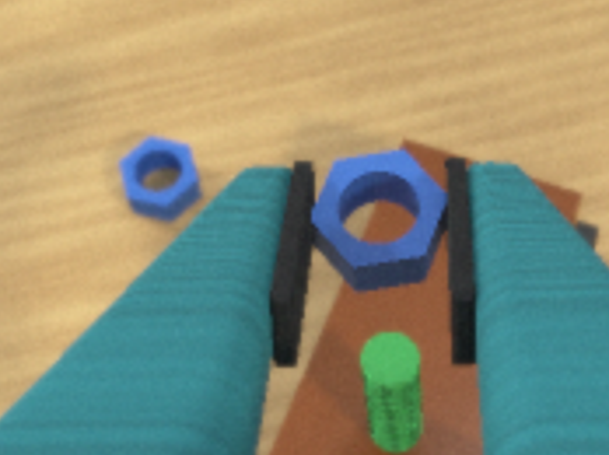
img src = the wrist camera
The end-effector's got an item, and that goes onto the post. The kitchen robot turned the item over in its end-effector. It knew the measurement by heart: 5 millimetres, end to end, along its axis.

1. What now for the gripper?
It's lined up and straight, so slide it straight on.
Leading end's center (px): (381, 236)
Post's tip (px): (390, 358)
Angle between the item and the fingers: 54°
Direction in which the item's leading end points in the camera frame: [0.04, 0.43, 0.90]
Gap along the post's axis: 26.3 mm
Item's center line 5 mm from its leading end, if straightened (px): (378, 207)
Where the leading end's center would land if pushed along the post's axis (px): (390, 356)
